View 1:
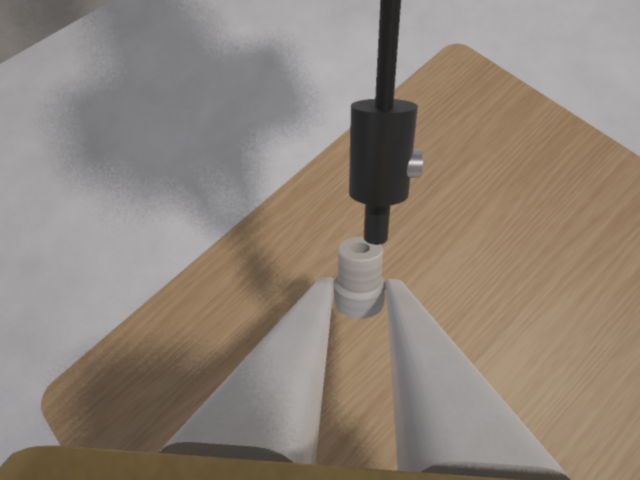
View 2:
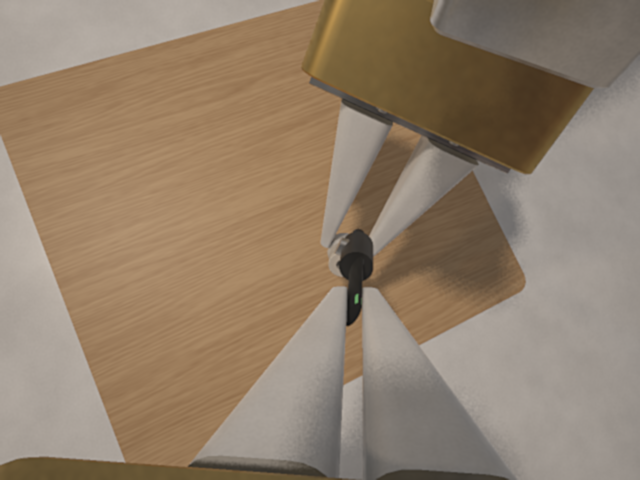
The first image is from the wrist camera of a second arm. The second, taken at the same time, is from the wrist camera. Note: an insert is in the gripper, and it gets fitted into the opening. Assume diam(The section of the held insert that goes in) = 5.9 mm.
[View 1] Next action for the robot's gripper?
Move the insert 4 mm left and 28 mm away from the camera. Then push it straight in.

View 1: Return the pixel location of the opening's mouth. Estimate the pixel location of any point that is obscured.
x=360, y=247

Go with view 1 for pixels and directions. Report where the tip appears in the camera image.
x=375, y=238

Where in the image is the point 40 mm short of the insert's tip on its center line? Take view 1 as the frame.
x=387, y=58

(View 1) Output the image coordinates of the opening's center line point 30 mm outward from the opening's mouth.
x=361, y=159

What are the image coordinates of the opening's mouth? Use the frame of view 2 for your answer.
x=342, y=265

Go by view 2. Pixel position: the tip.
x=358, y=234

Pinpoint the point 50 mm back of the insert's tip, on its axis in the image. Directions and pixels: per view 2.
x=354, y=293

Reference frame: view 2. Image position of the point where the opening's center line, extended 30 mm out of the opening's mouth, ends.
x=339, y=296

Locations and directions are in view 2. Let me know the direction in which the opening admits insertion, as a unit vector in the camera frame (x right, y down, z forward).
[0.09, -0.42, 0.90]

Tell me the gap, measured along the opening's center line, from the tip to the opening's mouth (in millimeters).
20 mm

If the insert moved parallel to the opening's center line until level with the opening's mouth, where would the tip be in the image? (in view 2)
x=358, y=217

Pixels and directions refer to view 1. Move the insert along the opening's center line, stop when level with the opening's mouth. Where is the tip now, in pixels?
x=372, y=303
